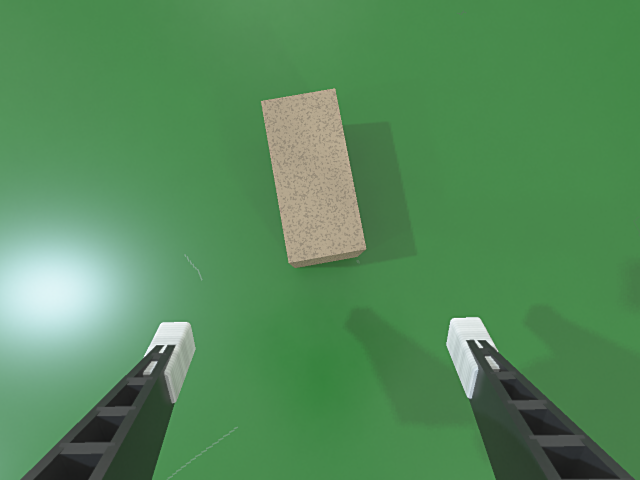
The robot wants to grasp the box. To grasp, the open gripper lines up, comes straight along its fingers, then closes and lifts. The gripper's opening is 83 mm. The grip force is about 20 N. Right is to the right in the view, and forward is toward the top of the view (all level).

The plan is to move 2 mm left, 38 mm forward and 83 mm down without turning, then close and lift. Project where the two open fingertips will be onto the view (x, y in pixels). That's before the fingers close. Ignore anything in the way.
[238, 245] and [393, 243]

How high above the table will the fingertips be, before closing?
8 mm

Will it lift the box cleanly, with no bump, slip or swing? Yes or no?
Yes

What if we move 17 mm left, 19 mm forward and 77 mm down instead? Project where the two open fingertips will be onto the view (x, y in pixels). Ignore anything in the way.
[206, 281] and [367, 278]

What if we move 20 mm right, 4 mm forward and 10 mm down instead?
[258, 320] and [493, 317]

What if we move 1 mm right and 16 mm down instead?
[209, 331] and [437, 327]

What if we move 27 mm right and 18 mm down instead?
[281, 330] and [505, 327]
